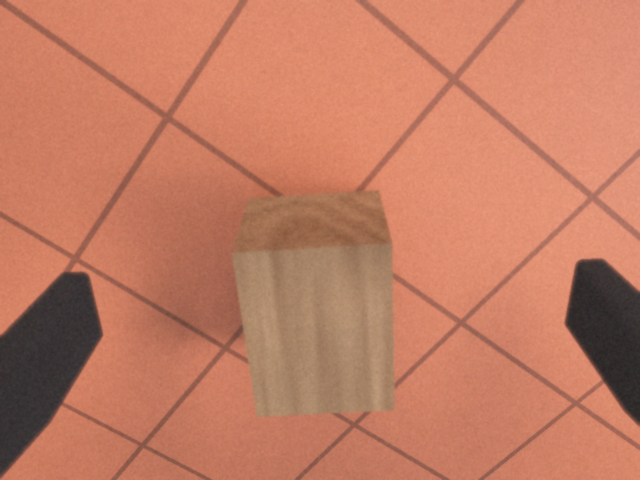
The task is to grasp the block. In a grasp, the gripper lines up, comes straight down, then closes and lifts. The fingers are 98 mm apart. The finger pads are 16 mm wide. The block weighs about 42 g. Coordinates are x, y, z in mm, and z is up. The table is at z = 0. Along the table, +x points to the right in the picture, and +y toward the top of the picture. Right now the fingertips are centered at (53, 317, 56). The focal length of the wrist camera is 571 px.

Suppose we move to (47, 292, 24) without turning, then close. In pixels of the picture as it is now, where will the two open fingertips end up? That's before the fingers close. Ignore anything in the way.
(133, 322) and (487, 313)

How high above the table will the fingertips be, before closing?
24 mm

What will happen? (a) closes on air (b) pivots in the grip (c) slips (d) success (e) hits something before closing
d
